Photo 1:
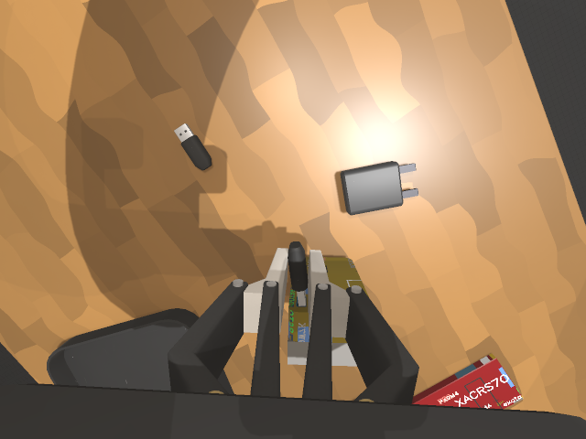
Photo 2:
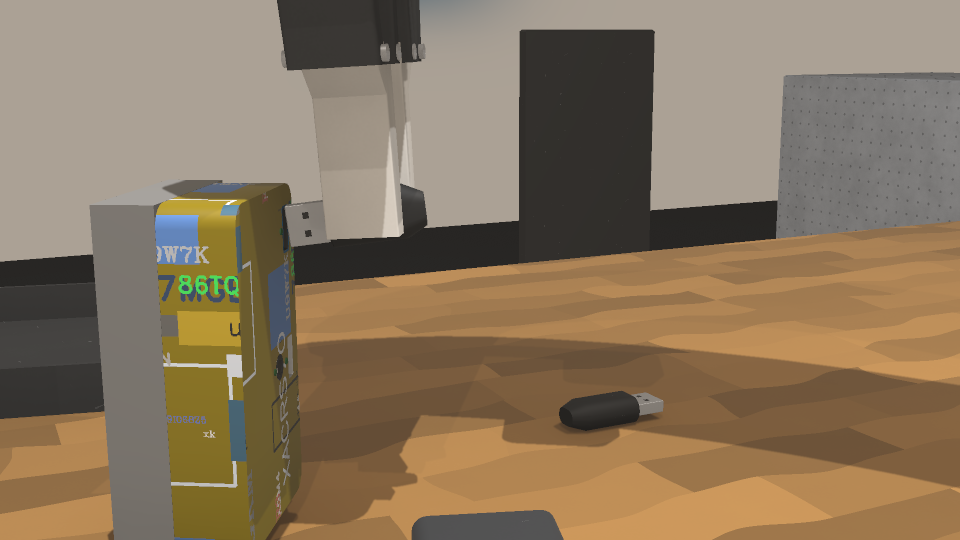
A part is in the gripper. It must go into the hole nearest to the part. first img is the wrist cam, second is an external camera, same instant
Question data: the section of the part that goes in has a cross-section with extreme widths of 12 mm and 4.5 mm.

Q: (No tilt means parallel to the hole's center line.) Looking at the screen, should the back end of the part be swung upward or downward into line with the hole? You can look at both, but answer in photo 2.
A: downward
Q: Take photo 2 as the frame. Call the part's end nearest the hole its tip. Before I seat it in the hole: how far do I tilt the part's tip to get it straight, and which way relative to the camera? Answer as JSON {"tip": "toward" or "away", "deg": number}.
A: {"tip": "away", "deg": 6}
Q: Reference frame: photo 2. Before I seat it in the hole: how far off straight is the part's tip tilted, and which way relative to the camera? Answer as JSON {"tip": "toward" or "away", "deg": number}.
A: {"tip": "toward", "deg": 6}
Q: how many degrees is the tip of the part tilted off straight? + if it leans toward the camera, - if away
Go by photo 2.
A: +6°
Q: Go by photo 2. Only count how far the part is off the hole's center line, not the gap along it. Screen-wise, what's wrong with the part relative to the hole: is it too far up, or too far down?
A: It's too far up on the screen.
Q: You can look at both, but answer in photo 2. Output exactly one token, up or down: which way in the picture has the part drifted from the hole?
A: up
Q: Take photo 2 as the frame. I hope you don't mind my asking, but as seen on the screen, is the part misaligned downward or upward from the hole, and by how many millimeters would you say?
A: Upward, 0.8 mm
